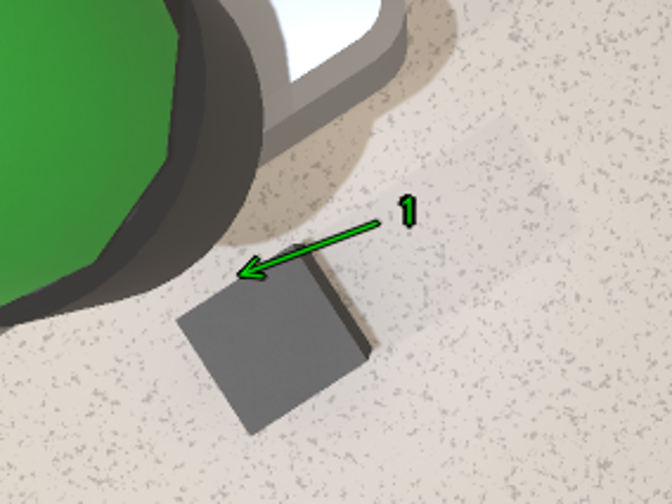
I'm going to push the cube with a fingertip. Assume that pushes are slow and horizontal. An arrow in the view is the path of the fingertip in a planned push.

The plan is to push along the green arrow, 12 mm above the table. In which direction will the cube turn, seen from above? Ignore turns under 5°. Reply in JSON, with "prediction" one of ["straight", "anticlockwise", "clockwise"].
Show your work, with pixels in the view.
The push goes from (377, 223) to (241, 274).
In the view, it goes mostly left.
The center of mass is at (279, 334).
The push's line passes above the center of mass.
Pushing left, above the center of mass, turns it counterclockwise.
Answer: {"prediction": "anticlockwise"}
